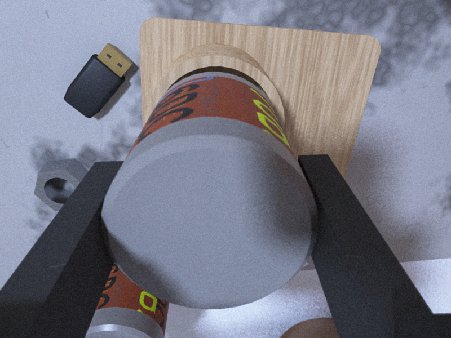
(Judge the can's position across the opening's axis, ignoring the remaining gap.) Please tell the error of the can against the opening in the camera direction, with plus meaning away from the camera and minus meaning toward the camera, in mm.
-1.5 mm

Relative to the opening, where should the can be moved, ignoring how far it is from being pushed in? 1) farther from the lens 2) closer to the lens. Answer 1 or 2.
1

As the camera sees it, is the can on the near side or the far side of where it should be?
the near side
